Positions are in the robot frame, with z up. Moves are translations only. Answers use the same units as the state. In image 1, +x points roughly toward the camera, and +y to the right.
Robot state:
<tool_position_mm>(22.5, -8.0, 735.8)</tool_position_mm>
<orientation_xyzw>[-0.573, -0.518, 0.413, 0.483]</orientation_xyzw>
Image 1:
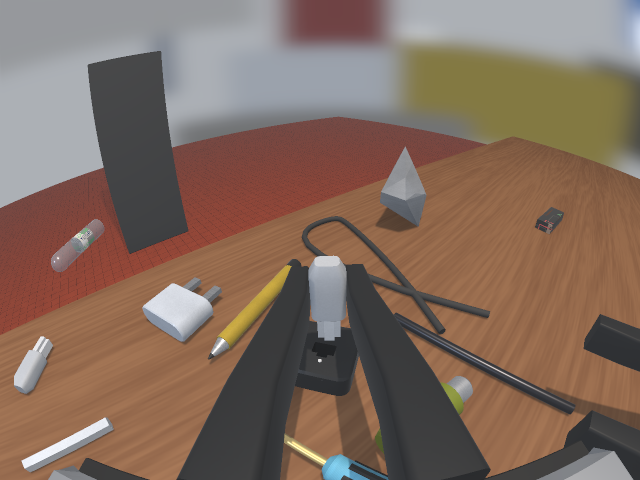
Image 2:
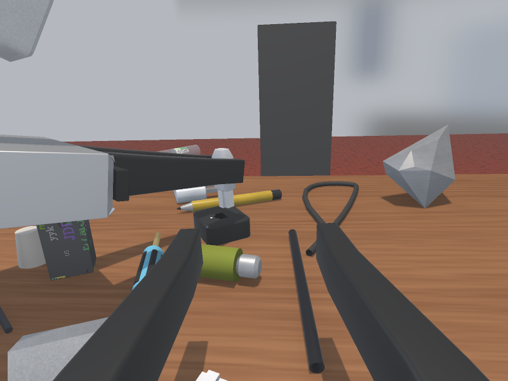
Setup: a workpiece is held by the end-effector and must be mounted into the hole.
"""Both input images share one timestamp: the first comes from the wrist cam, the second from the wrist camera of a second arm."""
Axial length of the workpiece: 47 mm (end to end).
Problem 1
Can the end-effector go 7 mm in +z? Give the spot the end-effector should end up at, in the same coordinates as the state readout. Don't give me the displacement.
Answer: (22.5, -8.0, 742.8)

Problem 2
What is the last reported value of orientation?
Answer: [-0.573, -0.518, 0.413, 0.483]

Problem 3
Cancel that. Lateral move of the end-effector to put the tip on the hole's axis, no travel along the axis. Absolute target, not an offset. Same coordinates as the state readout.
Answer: (26.2, -11.3, 735.8)
